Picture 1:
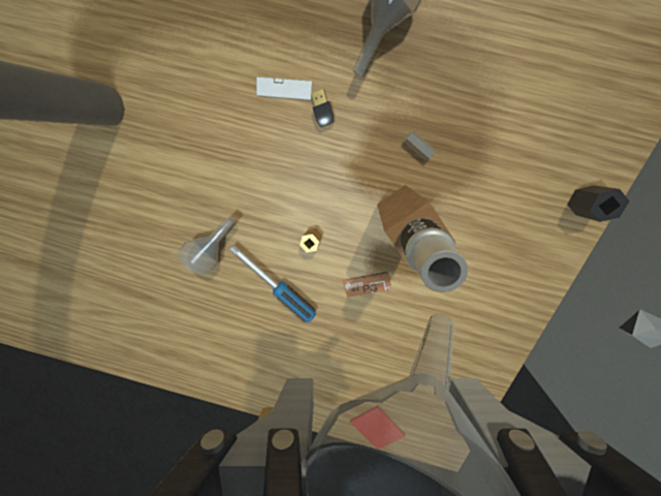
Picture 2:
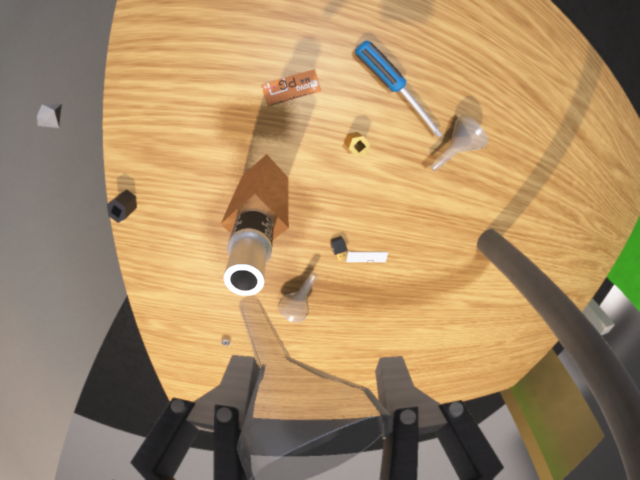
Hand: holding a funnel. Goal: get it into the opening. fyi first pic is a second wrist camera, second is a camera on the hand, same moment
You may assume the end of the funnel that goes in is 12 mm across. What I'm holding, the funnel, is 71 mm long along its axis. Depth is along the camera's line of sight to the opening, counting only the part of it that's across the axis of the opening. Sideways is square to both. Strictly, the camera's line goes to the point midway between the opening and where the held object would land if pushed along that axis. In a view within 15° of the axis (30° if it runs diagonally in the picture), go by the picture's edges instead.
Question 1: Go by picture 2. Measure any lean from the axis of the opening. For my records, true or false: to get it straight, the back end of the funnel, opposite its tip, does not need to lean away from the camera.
False
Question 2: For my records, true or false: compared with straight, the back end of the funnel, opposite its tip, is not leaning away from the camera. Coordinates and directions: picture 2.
True
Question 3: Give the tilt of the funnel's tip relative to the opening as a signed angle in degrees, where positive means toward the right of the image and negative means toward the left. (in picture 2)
-19°
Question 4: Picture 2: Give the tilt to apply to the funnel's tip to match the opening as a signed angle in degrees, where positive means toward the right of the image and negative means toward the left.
+19°
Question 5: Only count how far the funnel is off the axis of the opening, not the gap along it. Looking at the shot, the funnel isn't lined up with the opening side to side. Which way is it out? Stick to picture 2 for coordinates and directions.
Right
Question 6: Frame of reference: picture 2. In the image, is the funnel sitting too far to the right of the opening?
Yes
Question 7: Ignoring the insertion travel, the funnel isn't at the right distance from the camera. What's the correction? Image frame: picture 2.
Move it farther from the camera.
